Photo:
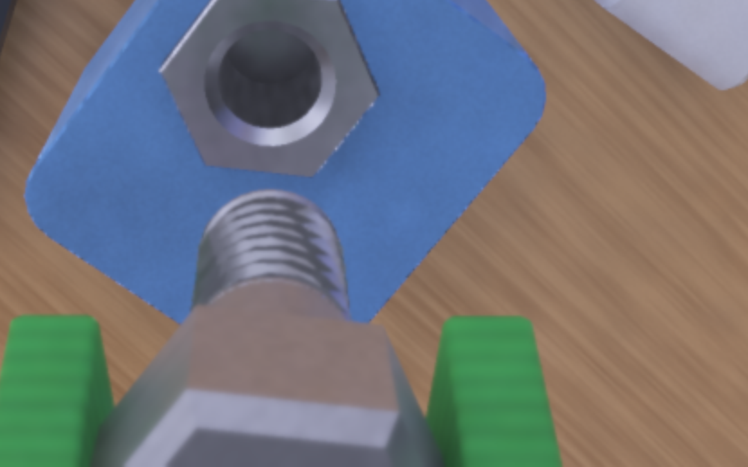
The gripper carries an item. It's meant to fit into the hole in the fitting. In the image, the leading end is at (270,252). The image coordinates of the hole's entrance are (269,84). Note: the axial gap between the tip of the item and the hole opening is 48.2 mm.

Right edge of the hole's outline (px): (322,84)
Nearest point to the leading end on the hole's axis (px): (270,235)
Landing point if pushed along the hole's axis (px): (270,96)
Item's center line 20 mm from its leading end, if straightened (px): (271,362)
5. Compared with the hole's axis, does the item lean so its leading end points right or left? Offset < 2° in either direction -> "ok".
ok
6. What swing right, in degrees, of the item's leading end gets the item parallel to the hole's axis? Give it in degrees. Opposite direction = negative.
0
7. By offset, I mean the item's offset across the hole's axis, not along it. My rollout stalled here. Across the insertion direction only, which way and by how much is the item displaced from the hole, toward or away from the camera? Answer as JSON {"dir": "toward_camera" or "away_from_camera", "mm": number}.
{"dir": "away_from_camera", "mm": 2}
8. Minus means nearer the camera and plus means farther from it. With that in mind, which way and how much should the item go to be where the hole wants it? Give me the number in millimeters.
-2 mm
